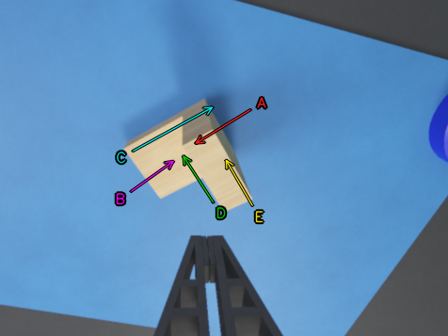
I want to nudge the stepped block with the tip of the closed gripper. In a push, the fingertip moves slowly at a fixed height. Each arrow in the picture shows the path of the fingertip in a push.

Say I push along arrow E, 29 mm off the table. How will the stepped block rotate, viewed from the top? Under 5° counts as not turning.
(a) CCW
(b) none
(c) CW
a

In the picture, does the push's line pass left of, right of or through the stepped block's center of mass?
Right of it

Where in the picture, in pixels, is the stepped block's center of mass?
(197, 152)
